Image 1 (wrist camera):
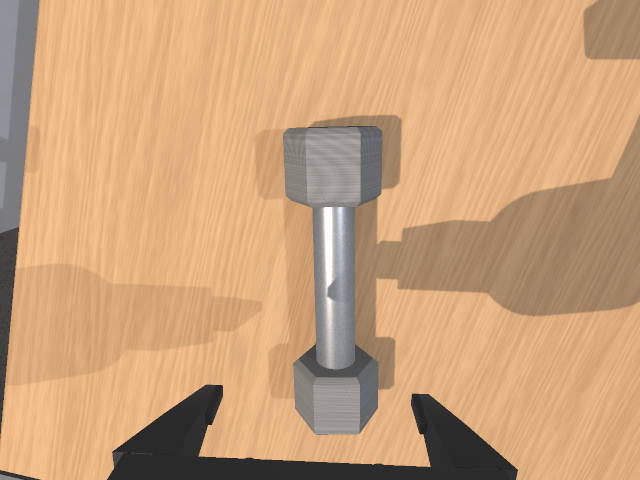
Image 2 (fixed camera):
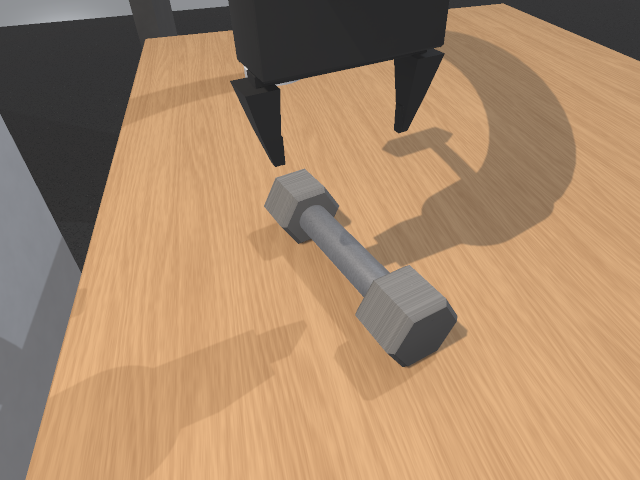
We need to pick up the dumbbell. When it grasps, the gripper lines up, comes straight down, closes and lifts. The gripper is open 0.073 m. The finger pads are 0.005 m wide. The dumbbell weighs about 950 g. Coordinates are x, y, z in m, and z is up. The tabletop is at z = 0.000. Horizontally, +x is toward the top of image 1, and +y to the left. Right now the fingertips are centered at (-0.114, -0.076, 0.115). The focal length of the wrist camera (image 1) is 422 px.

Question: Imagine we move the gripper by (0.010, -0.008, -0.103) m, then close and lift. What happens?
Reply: It's held firmly, and lifts cleanly.
